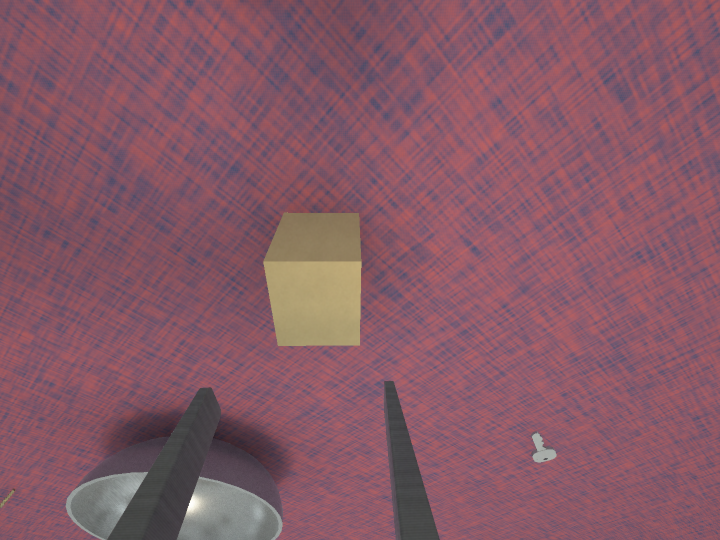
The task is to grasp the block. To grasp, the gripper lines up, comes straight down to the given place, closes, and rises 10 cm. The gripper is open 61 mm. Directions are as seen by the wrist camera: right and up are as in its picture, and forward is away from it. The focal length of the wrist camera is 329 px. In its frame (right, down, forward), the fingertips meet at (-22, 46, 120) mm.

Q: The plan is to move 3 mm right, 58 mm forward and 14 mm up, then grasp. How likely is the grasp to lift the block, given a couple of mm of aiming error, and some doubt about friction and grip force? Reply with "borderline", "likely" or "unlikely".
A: borderline

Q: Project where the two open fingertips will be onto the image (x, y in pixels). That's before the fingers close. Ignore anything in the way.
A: (268, 331) and (381, 327)
